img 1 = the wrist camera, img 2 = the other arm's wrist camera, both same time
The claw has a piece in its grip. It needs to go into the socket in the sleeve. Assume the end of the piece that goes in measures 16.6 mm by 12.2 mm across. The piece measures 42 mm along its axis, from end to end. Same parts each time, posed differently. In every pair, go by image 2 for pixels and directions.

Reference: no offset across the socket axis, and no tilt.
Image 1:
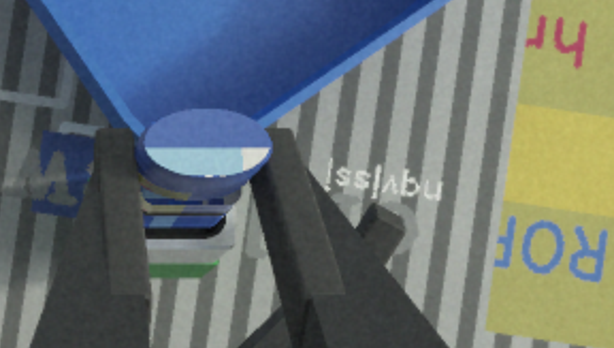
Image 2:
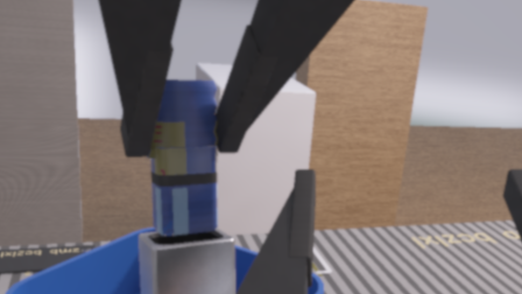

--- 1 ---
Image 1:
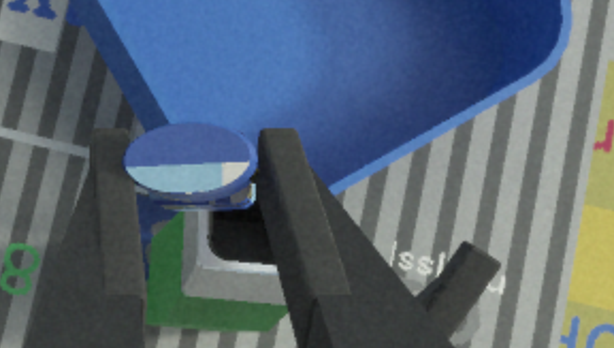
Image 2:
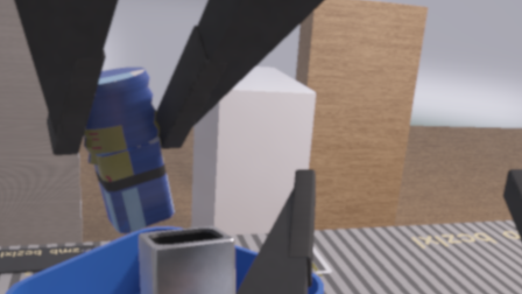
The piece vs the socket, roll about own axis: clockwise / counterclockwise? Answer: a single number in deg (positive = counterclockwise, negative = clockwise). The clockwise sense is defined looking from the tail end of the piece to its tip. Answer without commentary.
5
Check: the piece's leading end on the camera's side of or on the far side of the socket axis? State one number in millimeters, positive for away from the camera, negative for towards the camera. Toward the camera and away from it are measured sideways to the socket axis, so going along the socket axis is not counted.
4
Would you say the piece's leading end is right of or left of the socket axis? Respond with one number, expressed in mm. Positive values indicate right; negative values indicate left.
-12
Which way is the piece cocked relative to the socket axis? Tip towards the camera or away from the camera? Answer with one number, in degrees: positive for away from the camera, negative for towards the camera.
19
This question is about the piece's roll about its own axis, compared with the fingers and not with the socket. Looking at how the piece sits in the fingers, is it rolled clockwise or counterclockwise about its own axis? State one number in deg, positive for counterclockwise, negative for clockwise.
2
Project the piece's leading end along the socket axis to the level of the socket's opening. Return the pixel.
(142, 235)

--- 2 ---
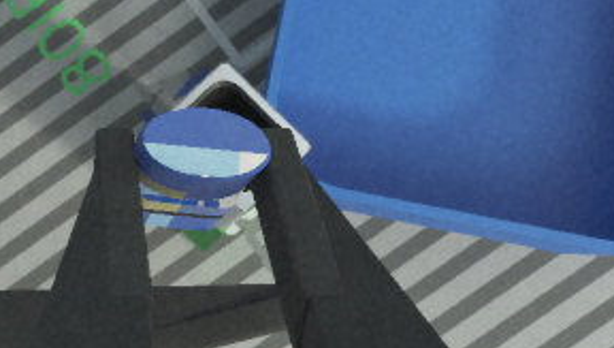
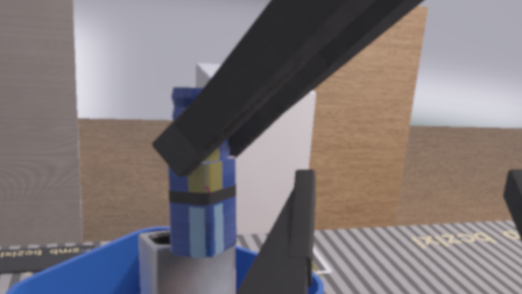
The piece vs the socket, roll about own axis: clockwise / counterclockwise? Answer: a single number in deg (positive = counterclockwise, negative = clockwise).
41
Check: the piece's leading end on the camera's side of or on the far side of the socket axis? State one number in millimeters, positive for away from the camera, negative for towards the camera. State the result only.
-16
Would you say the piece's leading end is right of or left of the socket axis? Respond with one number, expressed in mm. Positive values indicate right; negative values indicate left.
5
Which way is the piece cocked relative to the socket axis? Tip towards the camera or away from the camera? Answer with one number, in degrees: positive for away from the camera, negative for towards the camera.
0
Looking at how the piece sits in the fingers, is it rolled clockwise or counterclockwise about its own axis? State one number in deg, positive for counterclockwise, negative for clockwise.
-6
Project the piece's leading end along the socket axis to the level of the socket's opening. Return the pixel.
(205, 249)

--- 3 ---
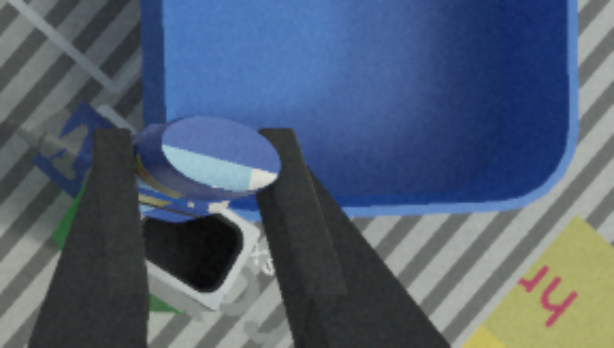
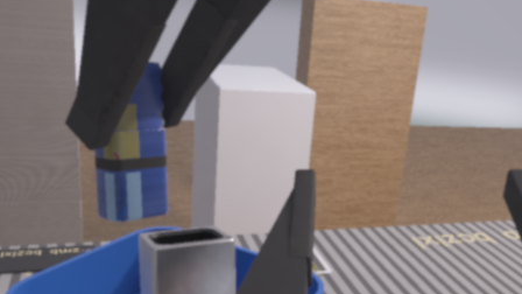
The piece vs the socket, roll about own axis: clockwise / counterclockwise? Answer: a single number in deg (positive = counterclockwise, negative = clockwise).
18
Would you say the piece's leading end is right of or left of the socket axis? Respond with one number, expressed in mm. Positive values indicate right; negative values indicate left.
-14
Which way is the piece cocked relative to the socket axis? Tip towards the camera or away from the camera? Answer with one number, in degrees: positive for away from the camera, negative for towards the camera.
0
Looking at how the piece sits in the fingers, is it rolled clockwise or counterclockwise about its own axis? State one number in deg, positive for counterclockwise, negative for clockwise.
-13
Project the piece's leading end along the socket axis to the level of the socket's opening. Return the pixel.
(135, 238)

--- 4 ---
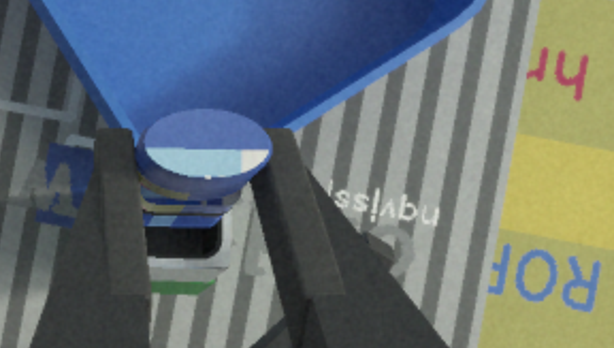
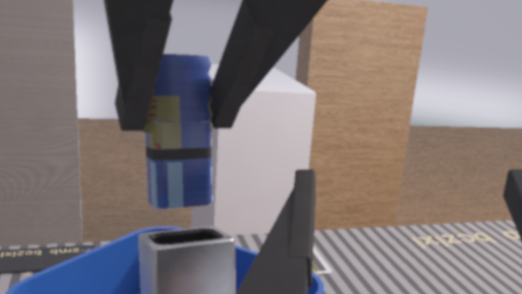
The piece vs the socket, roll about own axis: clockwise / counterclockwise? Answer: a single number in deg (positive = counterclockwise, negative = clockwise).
1
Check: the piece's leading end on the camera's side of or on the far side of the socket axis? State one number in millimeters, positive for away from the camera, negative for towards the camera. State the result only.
3
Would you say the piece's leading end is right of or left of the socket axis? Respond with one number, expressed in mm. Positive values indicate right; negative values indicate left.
-1
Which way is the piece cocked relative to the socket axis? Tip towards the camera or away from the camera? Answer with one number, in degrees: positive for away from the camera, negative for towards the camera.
0
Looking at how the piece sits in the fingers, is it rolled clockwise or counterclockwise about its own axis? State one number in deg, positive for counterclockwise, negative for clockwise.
-1
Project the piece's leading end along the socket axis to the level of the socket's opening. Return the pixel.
(181, 234)
